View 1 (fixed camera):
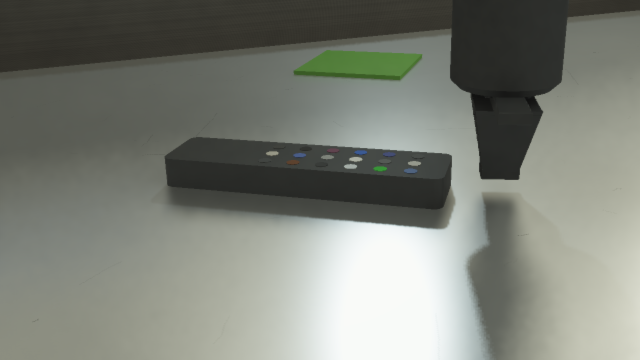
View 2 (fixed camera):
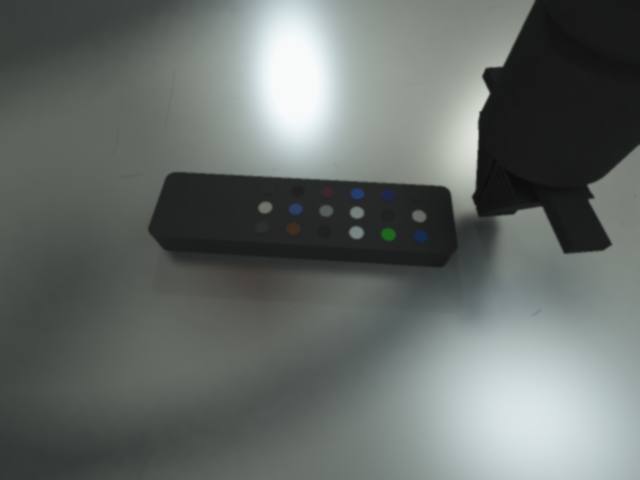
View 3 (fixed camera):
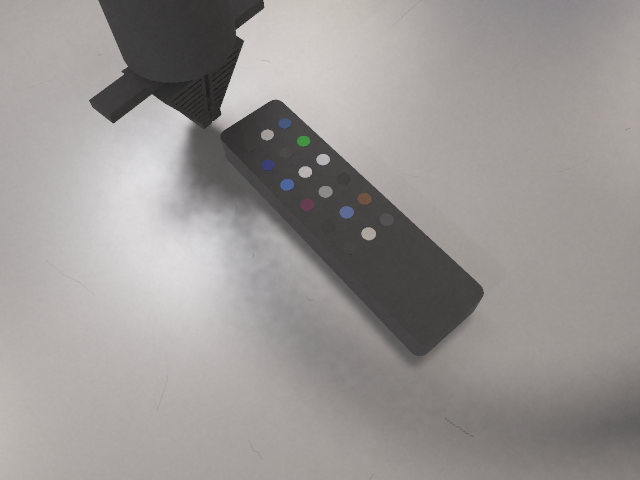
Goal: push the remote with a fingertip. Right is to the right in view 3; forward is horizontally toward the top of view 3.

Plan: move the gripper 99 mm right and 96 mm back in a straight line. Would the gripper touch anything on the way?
Yes
